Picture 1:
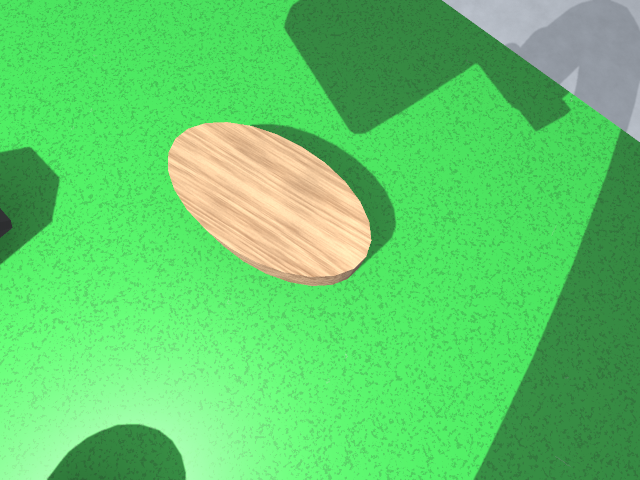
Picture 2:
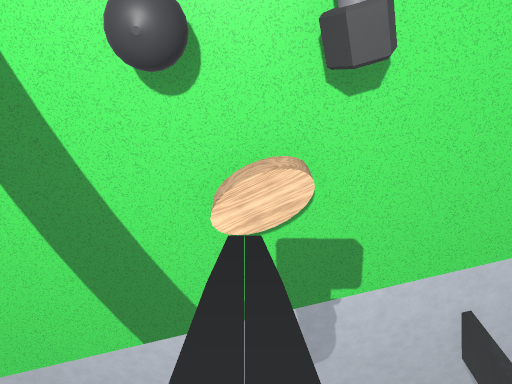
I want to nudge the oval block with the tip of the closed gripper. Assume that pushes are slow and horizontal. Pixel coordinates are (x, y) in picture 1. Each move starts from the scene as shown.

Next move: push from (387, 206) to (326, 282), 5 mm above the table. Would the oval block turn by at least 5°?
Yes.

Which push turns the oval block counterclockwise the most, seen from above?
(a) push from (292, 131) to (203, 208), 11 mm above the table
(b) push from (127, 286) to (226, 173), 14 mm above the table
(a)

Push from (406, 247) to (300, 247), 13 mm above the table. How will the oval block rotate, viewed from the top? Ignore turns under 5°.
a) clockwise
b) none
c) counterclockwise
a

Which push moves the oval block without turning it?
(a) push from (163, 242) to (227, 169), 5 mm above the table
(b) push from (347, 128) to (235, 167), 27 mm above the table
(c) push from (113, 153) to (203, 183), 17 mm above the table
(c)

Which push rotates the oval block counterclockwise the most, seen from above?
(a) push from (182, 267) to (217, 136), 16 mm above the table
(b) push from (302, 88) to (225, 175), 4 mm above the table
(b)
